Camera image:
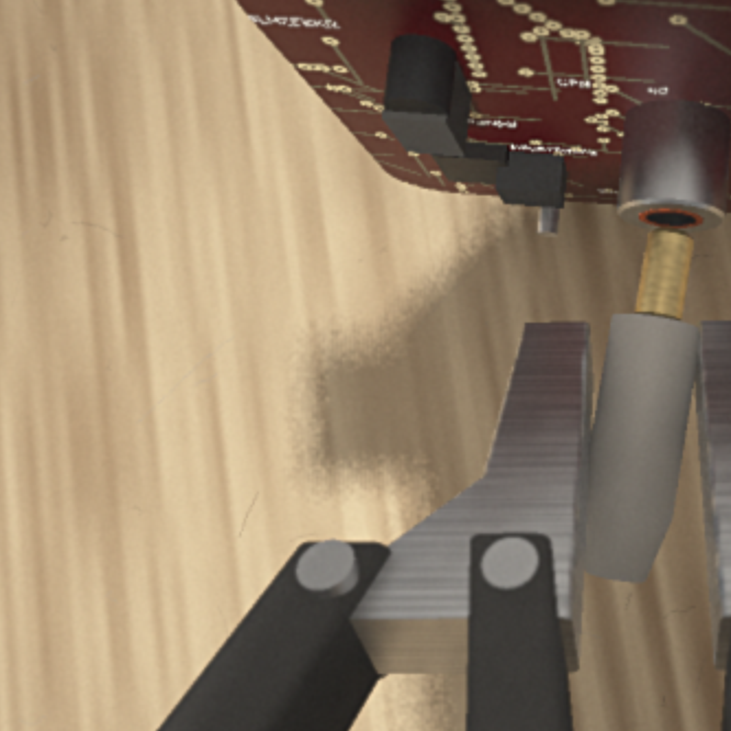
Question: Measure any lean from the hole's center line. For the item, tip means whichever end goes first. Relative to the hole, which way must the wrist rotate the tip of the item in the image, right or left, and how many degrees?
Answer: Left, 5 degrees
